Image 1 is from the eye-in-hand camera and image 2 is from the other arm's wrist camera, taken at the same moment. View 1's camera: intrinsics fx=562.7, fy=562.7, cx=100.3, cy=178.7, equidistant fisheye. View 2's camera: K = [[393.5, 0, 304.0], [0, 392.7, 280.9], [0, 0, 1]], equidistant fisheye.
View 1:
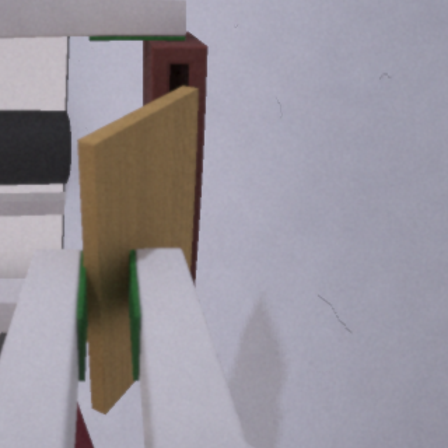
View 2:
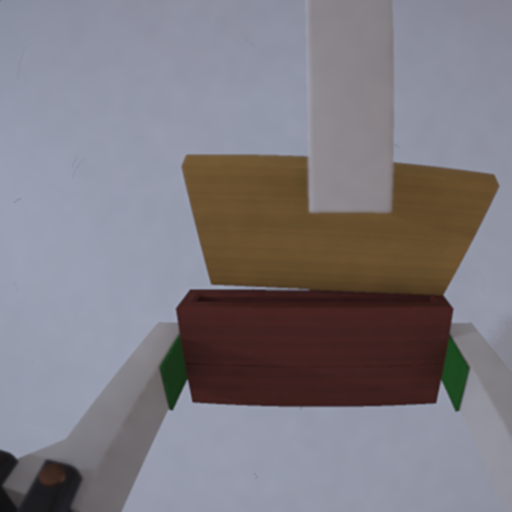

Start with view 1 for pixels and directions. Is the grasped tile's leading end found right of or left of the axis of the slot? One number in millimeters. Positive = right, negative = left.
1
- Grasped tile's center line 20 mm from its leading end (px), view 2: (337, 227)
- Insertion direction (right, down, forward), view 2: [0.01, 0.93, 0.36]
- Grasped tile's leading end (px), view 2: (329, 285)
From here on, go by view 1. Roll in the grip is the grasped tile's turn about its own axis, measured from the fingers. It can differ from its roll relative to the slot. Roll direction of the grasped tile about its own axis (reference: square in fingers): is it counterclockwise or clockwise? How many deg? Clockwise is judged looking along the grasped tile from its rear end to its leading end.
Counterclockwise, 1°
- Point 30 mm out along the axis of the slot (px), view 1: (195, 263)
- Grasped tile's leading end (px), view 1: (186, 214)
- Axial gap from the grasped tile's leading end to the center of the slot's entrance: 2 mm
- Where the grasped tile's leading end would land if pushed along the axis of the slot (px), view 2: (329, 294)
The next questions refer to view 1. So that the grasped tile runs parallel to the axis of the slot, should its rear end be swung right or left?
Right
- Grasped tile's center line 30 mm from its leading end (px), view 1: (112, 282)
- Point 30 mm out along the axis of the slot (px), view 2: (314, 169)
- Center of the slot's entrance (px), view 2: (314, 297)
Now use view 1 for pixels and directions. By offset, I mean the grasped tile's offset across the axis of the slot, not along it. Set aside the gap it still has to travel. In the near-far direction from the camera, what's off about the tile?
It's too far from the camera.
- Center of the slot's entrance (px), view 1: (176, 195)
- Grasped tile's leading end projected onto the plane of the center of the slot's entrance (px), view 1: (185, 209)
